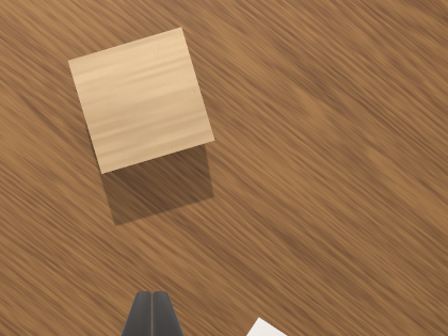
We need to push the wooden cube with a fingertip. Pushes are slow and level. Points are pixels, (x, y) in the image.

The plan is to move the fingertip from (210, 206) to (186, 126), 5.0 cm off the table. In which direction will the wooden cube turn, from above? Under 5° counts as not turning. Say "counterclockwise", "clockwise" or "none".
counterclockwise
